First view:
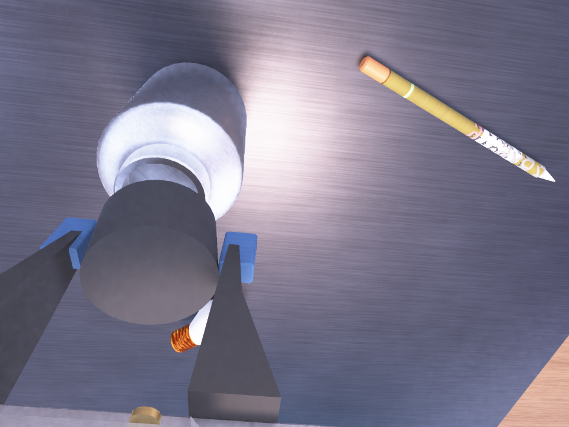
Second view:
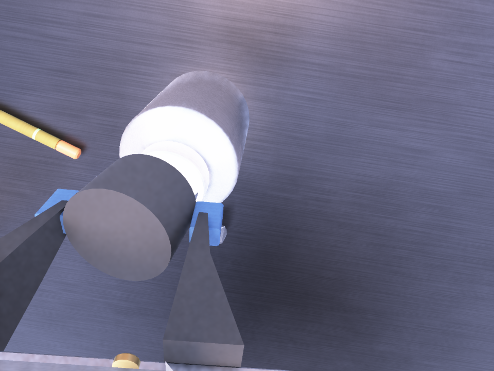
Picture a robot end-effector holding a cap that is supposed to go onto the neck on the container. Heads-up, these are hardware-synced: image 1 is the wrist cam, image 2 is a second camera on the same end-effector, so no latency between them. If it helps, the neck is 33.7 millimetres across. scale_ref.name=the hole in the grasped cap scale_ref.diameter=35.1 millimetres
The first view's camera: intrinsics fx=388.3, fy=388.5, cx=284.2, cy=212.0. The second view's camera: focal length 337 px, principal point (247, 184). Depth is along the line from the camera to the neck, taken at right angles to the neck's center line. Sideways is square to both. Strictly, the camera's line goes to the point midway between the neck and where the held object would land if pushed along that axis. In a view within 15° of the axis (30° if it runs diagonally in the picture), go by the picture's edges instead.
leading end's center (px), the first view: (159, 228)
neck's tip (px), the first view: (160, 197)
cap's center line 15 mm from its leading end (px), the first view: (155, 256)
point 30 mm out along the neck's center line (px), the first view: (140, 248)
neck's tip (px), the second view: (166, 186)
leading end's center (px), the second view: (150, 197)
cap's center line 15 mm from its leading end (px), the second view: (131, 220)
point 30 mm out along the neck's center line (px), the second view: (142, 230)
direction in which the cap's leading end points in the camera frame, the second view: [0.20, -0.49, 0.85]
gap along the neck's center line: 0.0143 m
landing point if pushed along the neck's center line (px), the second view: (161, 179)
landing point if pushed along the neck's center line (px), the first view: (167, 206)
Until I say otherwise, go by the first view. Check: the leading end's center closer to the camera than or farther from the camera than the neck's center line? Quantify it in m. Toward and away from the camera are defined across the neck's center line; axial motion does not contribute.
0.0024 m farther
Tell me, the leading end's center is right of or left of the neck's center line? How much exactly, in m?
0.0034 m right
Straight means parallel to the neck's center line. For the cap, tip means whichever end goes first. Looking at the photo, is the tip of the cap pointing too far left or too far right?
It's pointing too far left.
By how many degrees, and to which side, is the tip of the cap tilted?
7° to the left
